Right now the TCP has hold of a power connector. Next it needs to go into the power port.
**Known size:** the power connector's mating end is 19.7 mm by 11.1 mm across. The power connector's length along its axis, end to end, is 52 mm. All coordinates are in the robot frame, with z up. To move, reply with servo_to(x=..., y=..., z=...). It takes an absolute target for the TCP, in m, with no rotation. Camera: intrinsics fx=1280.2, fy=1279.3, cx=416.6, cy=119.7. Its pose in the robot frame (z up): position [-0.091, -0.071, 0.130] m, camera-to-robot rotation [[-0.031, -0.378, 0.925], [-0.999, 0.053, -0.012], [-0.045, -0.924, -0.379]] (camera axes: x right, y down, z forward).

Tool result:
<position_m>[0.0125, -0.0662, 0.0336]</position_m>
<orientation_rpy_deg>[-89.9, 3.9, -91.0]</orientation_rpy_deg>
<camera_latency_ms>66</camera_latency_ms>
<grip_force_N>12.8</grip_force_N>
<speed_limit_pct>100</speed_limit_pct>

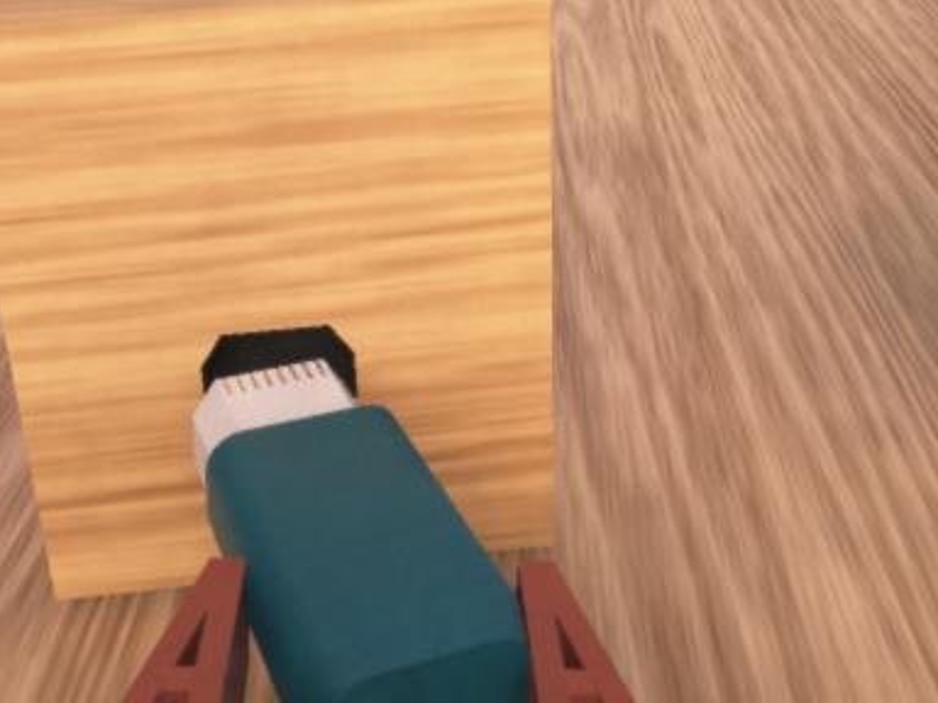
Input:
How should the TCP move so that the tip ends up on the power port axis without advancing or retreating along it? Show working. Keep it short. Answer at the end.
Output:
Now at [0.0125, -0.0662, 0.0336]
Move by [0.0001, -0.0012, 0.0000]
x: 0.0125 + 0.0001 = 0.0126
y: -0.0662 - 0.0012 = -0.0674
z: 0.0336 + 0.0000 = 0.0336
Answer: servo_to(x=0.0126, y=-0.0674, z=0.0336)

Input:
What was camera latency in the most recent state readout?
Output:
66 ms
